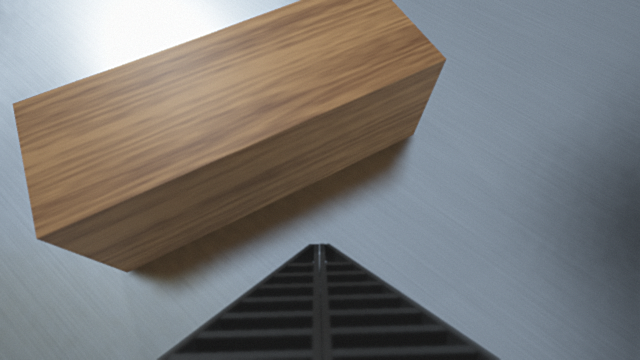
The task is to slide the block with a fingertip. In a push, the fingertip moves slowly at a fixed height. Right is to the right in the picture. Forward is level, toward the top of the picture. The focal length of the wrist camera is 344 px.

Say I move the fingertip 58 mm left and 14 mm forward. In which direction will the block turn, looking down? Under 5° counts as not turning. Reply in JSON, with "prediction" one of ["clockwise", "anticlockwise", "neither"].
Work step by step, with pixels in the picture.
The push goes from (319, 252) to (157, 214).
In the picture, it goes mostly left.
The center of mass is at (249, 122). Projected to the push's height, it's at (254, 135).
The push's line passes below the center of mass.
Pushing left, below the center of mass, turns it clockwise.
Answer: {"prediction": "clockwise"}

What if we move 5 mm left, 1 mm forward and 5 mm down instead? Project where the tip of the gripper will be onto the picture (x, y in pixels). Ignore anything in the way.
(304, 252)

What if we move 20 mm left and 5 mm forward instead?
(262, 237)

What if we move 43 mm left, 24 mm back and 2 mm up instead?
(180, 326)

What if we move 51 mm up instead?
(317, 191)
